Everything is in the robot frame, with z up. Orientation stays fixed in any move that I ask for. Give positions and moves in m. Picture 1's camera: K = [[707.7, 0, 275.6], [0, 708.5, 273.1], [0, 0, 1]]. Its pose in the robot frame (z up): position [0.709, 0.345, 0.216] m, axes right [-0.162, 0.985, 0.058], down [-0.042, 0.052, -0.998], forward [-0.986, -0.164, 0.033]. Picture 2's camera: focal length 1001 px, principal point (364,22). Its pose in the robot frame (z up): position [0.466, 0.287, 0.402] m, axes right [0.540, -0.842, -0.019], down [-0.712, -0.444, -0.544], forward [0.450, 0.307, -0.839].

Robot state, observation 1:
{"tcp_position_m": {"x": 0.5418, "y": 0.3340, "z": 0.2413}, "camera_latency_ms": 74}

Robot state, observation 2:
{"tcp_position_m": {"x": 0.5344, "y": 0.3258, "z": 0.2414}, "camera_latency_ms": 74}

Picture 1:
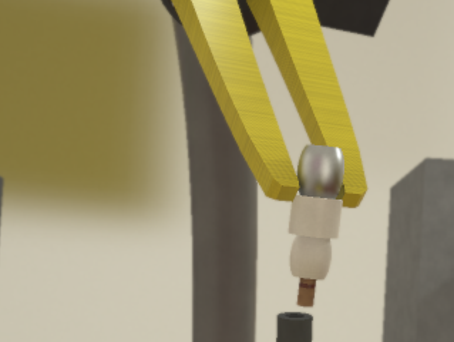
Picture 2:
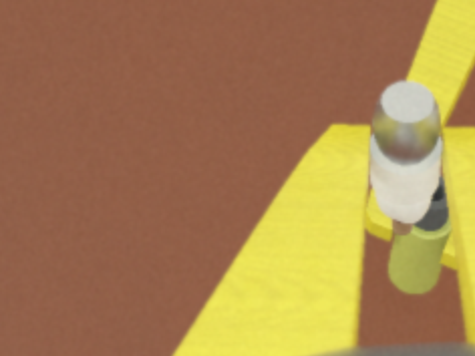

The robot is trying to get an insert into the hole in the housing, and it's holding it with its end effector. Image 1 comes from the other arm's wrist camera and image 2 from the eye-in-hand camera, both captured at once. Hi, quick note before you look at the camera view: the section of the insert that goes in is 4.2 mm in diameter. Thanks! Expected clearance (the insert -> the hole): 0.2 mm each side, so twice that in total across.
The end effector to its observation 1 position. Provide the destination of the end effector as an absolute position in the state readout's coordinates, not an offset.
{"x": 0.5418, "y": 0.3340, "z": 0.2413}
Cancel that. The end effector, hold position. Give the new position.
{"x": 0.5344, "y": 0.3258, "z": 0.2414}
